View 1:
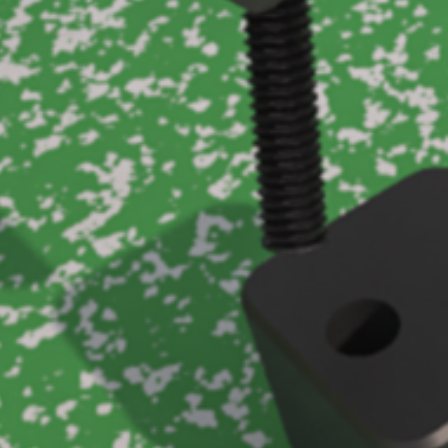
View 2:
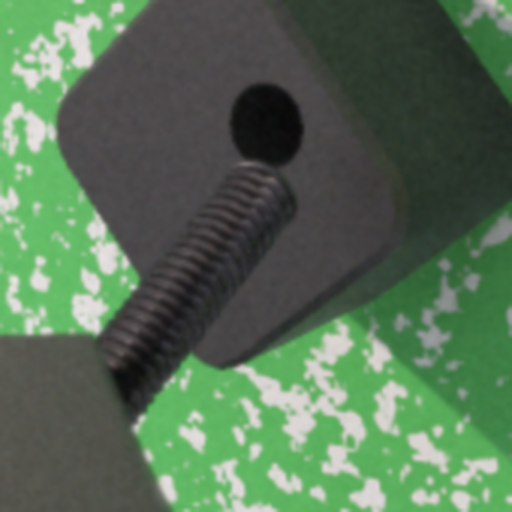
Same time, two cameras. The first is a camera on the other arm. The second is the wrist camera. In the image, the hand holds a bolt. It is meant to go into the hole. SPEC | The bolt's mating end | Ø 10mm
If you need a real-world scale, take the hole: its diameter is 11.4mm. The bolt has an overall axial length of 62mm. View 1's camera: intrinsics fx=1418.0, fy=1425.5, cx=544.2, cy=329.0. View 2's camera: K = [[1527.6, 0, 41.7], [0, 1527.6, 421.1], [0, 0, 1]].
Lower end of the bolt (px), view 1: (295, 244)
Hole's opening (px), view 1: (362, 327)
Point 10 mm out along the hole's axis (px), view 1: (351, 282)
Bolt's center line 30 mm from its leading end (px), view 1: (278, 35)
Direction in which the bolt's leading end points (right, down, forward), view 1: [0.01, 0.94, 0.35]
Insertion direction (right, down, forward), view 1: [0.06, 0.64, 0.76]
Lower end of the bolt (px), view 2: (264, 189)
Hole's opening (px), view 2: (265, 126)
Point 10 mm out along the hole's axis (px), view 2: (222, 139)
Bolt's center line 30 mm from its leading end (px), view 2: (131, 360)
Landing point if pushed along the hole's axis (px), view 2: (320, 169)
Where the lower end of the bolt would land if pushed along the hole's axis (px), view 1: (312, 304)

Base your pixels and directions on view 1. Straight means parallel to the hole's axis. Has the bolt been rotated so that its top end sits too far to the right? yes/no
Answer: yes

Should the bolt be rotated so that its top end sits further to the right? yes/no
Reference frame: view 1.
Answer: no

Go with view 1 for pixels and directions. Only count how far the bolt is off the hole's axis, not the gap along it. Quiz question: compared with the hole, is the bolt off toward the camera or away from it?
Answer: Away from it

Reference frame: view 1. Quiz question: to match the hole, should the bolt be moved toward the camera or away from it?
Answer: Toward it

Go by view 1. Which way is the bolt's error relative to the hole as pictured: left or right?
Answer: Left

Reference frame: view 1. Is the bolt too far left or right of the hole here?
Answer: left

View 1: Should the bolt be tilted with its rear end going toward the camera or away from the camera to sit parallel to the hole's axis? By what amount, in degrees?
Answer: Toward, 28 degrees

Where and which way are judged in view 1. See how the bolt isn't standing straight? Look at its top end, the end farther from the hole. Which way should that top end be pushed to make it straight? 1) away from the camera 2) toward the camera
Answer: 2
